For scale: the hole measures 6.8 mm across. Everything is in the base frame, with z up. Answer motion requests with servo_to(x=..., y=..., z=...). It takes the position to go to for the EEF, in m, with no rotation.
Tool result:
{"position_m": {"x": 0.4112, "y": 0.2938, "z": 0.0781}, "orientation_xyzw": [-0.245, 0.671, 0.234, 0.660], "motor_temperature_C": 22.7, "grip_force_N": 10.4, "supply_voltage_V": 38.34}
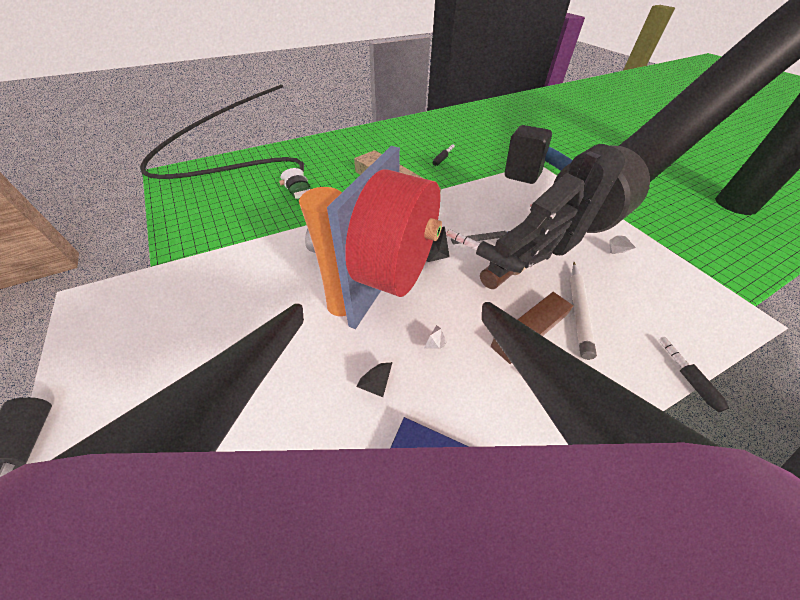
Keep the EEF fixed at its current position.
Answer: servo_to(x=0.4112, y=0.2938, z=0.0781)
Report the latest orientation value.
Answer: [-0.245, 0.671, 0.234, 0.660]
